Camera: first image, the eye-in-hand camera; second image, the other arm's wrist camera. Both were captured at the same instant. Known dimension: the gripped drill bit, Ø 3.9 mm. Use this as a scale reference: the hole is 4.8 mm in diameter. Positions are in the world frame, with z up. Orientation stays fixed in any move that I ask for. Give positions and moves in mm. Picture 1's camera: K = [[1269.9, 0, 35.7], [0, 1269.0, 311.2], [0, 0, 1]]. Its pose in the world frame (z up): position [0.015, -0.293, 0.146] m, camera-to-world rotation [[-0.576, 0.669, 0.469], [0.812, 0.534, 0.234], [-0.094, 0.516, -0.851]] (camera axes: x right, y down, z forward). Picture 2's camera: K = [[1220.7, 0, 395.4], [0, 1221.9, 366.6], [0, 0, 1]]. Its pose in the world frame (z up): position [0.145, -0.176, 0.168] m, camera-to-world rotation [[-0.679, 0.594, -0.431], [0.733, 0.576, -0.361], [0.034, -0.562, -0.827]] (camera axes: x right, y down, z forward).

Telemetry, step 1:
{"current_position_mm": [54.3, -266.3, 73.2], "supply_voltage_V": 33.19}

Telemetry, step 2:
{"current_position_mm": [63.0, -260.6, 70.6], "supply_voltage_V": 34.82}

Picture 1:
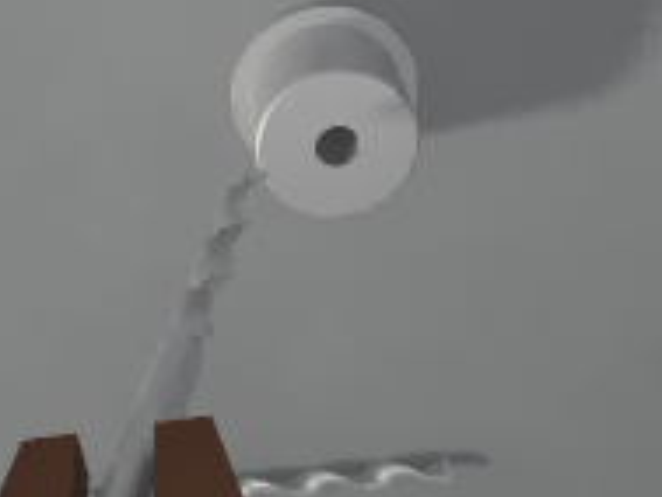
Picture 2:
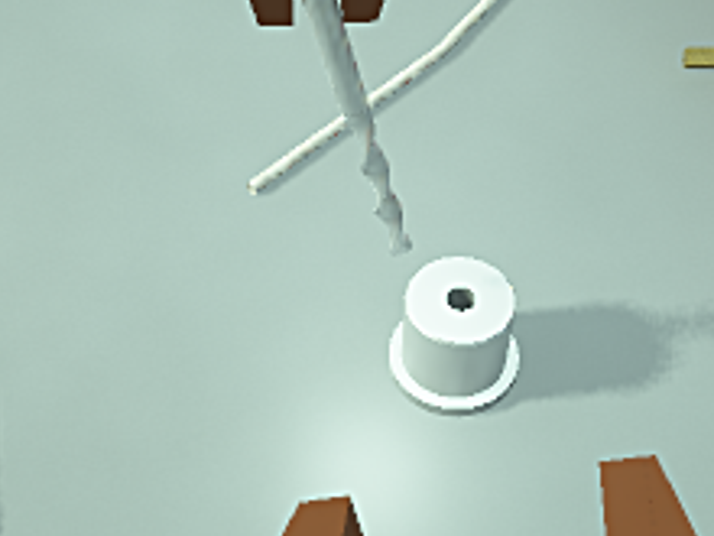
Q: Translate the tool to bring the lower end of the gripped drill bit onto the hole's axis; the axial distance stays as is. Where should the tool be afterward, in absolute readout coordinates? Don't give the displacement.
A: [57.6, -252.3, 70.6]

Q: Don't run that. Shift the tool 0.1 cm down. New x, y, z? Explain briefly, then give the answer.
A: Now at [63.0, -260.6, 70.6]
Move by [0.0, 0.0, -1.0]
x: 63.0 + 0.0 = 63.0
y: -260.6 + 0.0 = -260.6
z: 70.6 - 1.0 = 69.6
Answer: [63.0, -260.6, 69.6]

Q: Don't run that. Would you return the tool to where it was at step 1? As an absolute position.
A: [54.3, -266.3, 73.2]
